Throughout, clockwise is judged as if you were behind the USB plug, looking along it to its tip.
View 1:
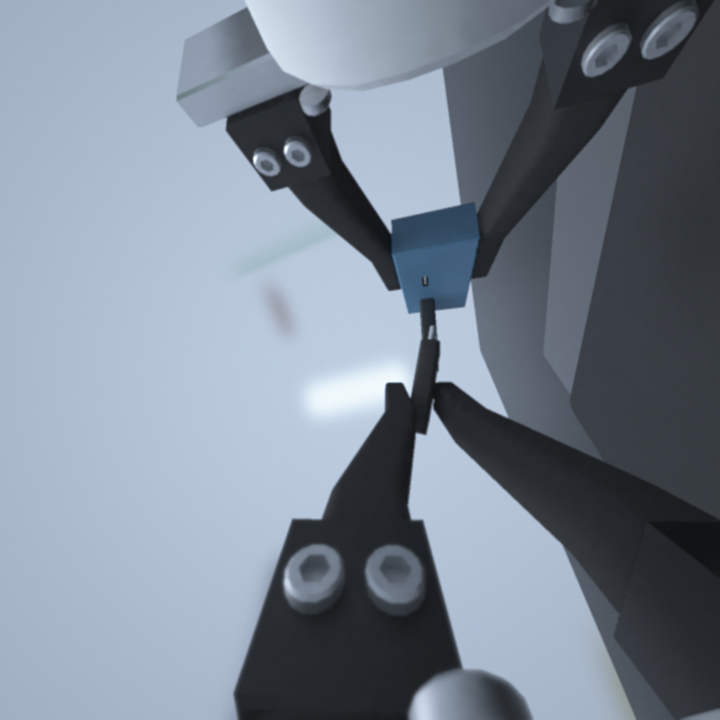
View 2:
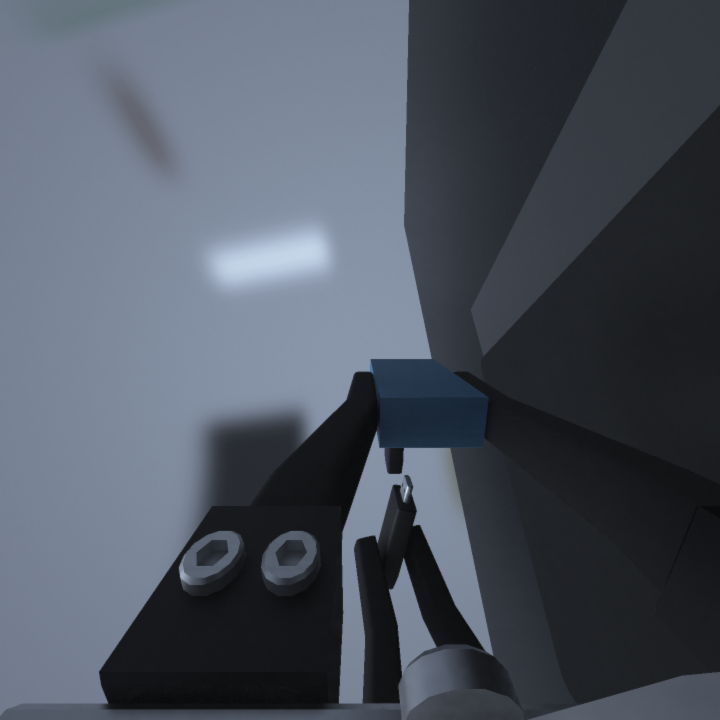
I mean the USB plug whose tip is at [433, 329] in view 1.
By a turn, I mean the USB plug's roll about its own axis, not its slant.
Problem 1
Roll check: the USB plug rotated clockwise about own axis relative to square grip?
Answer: No
